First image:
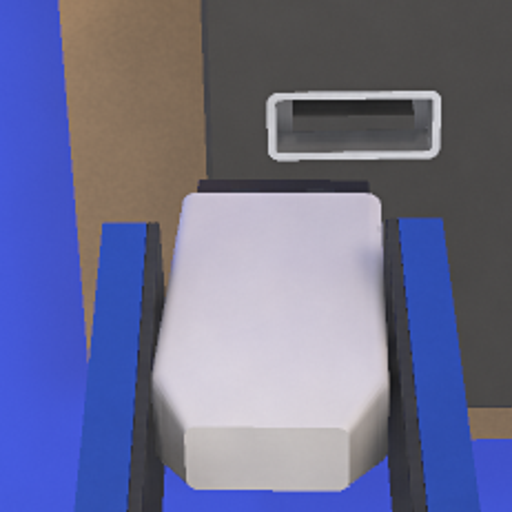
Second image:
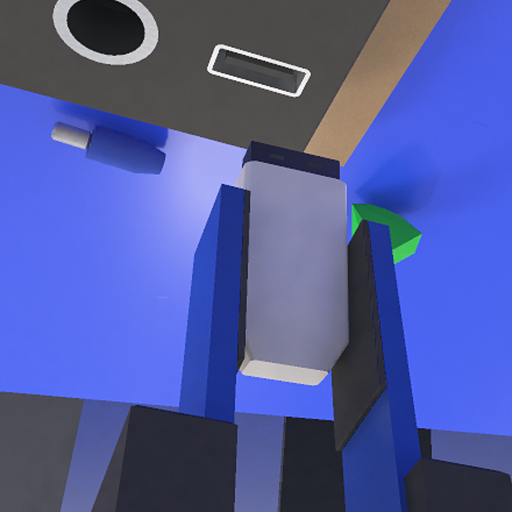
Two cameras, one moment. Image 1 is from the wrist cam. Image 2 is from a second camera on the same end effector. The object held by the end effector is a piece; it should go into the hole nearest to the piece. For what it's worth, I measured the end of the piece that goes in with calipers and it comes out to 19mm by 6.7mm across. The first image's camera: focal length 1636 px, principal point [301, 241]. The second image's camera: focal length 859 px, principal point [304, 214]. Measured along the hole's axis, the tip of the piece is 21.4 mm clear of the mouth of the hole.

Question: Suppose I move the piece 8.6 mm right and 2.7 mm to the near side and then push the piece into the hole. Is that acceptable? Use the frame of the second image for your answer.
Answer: No. That move goes the wrong way. Swing the piece's rear end 2° left, pivoting on its tip. Shift the piece 8.6 mm left and 2.7 mm to the near side. Then slide it straight in.
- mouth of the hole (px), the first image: [354, 125]
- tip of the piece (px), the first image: [283, 205]
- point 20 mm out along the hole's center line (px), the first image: [363, 201]
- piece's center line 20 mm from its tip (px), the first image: [277, 297]
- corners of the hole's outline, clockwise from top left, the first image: [275, 100], [433, 98], [431, 150], [275, 153]
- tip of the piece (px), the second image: [291, 159]
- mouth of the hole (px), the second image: [258, 71]
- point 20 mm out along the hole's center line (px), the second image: [250, 141]
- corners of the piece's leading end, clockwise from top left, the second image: [251, 139], [339, 160], [328, 178], [242, 158]
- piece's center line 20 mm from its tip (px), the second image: [288, 241]
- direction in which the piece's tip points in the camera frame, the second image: [0.01, -0.83, 0.56]
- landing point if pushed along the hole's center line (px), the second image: [297, 84]
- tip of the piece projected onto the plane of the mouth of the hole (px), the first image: [281, 123]
